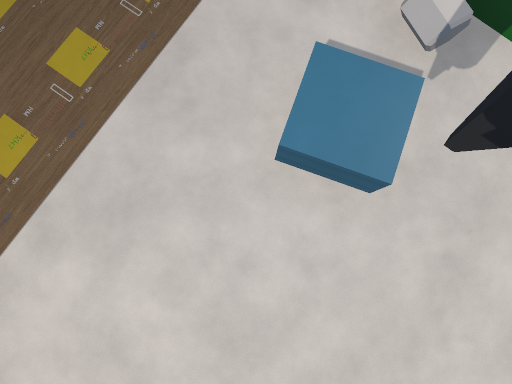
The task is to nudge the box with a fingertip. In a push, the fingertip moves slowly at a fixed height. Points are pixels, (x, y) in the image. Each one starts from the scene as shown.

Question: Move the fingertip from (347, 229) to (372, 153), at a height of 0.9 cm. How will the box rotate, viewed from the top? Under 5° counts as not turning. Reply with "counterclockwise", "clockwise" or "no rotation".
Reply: counterclockwise

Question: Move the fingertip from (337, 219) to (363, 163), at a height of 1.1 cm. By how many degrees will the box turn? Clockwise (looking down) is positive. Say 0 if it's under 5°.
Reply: -16

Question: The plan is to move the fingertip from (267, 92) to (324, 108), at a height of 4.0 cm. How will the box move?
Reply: It slides along with almost no turn.

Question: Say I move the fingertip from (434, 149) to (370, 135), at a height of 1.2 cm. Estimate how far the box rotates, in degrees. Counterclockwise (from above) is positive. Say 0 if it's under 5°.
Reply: 0

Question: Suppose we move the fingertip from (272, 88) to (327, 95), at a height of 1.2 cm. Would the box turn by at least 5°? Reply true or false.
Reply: true

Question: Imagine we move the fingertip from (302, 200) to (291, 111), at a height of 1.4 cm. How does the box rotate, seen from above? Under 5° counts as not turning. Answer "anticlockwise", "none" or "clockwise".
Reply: clockwise

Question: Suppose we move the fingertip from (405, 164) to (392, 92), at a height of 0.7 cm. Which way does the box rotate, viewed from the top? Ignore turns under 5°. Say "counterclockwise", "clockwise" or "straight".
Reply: counterclockwise

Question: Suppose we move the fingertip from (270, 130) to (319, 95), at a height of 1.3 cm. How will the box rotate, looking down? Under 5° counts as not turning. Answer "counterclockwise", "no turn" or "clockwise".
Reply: clockwise

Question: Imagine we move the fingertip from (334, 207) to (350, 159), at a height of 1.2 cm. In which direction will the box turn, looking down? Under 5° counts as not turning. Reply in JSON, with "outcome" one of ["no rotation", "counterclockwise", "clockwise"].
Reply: {"outcome": "counterclockwise"}

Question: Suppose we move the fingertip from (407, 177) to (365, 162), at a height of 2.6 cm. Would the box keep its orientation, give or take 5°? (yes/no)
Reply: no
